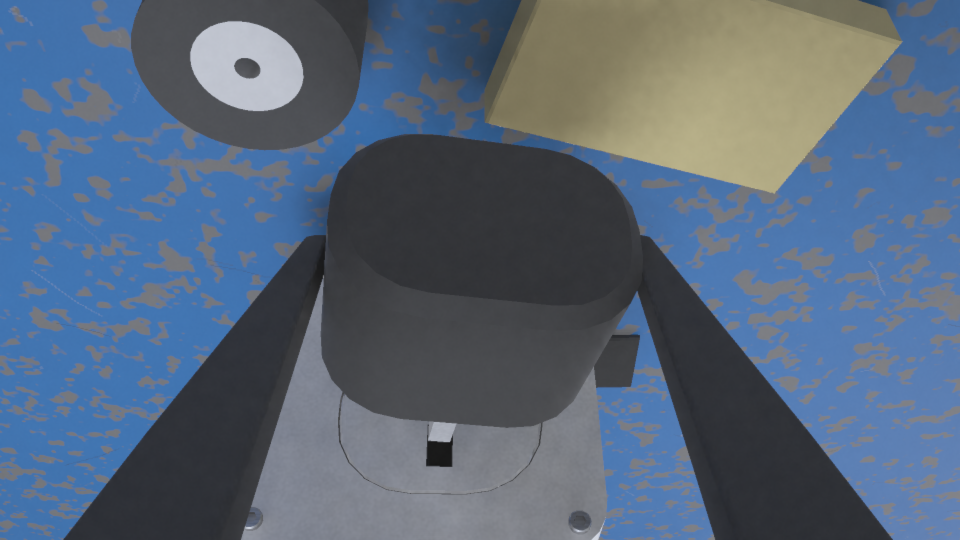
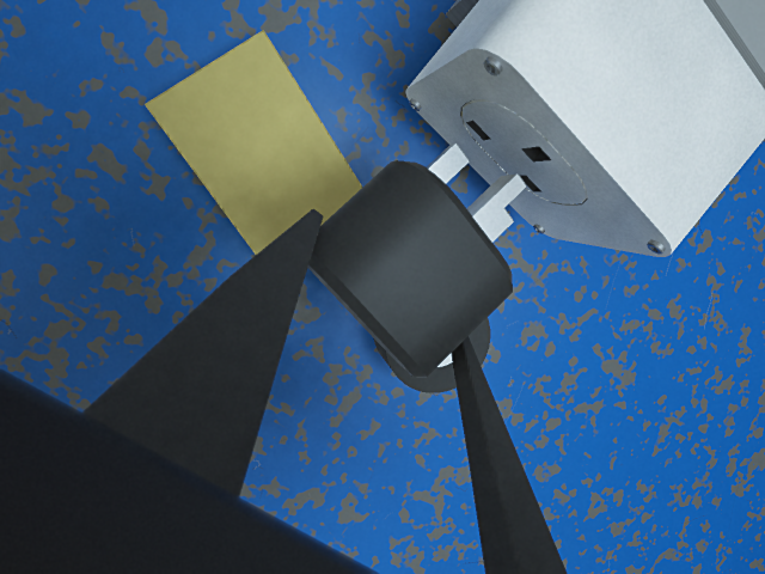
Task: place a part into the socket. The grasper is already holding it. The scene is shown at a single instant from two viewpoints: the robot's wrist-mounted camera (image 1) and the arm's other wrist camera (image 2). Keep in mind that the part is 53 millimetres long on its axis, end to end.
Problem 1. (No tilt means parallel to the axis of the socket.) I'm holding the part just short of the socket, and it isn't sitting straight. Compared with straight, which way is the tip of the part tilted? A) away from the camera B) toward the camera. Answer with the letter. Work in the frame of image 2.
A
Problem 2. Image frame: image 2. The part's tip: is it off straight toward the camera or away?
Away, by 6°.
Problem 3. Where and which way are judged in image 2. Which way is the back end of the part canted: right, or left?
It's canted left.
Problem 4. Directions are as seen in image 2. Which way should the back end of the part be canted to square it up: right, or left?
It should be canted right.
